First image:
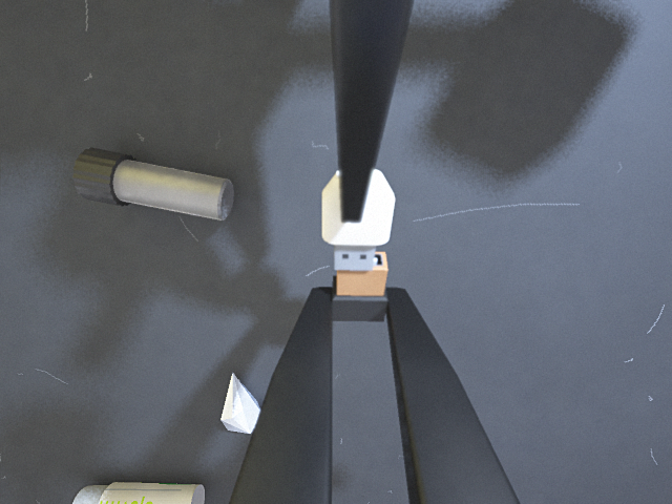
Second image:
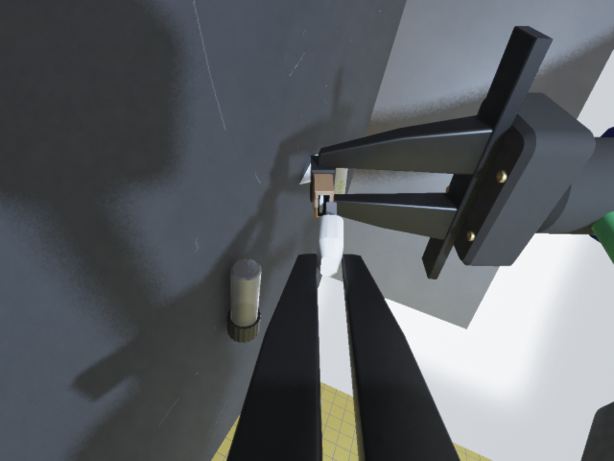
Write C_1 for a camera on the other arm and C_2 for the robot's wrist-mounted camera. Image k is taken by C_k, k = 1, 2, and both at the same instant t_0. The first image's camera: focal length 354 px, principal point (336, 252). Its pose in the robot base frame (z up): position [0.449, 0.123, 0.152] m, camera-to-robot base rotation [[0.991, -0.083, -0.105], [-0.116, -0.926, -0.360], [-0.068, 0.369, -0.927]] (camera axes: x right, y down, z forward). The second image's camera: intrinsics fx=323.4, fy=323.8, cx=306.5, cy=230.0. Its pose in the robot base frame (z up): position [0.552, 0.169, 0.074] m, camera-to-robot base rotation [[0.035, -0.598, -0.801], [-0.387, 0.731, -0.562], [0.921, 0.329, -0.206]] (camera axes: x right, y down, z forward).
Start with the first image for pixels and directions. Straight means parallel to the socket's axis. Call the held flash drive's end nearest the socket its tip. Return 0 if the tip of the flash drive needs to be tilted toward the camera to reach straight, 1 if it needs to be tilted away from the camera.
1
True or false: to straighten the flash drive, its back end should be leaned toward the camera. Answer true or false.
true
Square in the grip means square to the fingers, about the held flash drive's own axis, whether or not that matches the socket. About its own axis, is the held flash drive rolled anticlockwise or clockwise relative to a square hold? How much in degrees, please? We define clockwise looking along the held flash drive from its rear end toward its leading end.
0°
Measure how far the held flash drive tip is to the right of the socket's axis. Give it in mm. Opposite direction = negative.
-2.7
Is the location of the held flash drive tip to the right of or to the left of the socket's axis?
left
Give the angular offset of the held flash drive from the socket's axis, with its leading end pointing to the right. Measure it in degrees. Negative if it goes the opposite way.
0
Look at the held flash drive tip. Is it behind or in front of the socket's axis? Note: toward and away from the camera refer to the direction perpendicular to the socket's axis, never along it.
in front
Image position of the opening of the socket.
(362, 259)
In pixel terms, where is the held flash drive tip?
(353, 265)
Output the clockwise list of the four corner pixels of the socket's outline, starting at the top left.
(342, 253), (380, 254), (382, 265), (342, 265)
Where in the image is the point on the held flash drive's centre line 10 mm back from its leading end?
(354, 240)
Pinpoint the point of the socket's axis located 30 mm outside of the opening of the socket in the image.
(370, 178)
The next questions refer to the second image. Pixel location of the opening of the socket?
(323, 205)
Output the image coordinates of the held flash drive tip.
(330, 212)
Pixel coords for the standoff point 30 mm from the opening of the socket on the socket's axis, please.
(326, 257)
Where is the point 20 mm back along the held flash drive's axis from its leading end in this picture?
(329, 245)
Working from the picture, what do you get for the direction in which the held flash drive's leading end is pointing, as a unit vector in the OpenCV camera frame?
[0.07, -0.70, 0.71]
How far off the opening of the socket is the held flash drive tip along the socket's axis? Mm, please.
0.6 mm
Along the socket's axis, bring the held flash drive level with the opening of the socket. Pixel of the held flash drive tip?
(330, 211)
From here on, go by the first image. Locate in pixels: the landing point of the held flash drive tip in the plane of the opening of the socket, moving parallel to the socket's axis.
(352, 267)
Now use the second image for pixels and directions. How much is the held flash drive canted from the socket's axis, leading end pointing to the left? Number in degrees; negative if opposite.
-4
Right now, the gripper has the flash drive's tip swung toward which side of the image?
Right
